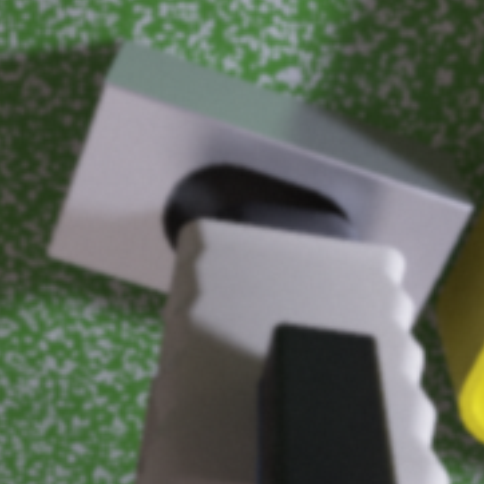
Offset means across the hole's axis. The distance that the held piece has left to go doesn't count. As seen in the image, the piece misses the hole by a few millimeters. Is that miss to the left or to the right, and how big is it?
To the right, 4.3 mm
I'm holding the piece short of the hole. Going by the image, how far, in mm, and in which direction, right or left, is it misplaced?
4.3 mm, right
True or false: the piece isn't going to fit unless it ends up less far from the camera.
True
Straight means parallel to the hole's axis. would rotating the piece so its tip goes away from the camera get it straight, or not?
yes
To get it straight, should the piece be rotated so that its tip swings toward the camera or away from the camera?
Away from the camera
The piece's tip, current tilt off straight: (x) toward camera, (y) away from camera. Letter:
x
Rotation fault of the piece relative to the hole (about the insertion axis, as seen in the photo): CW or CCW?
CCW
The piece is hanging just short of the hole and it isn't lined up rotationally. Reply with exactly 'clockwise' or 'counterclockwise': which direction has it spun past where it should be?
counterclockwise
